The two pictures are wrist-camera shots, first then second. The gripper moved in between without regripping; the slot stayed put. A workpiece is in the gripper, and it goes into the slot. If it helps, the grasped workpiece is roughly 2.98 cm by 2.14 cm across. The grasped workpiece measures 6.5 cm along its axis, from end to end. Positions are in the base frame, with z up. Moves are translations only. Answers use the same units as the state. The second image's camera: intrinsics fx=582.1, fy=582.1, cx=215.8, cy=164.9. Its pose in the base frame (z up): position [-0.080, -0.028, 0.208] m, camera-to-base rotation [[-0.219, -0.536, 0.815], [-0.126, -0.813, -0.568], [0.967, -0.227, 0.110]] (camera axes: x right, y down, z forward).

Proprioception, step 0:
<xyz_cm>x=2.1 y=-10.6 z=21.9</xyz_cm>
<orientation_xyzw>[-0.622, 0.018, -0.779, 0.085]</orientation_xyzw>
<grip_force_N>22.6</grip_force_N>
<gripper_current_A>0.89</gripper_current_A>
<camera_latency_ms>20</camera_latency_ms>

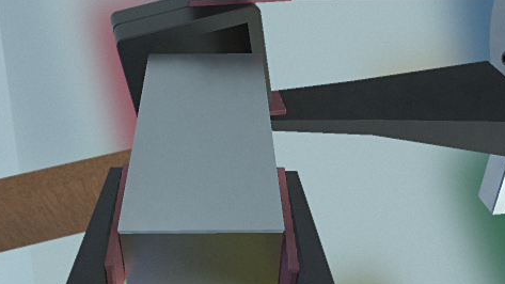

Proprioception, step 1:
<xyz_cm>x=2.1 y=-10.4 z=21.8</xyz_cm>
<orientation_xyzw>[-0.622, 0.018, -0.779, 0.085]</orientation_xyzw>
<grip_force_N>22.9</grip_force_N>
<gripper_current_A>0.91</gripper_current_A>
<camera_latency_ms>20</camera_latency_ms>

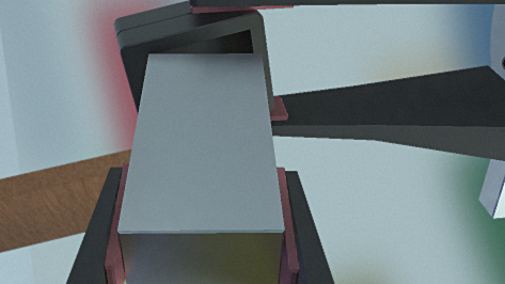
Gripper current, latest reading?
0.91 A
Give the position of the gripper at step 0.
x=2.1 y=-10.6 z=21.9
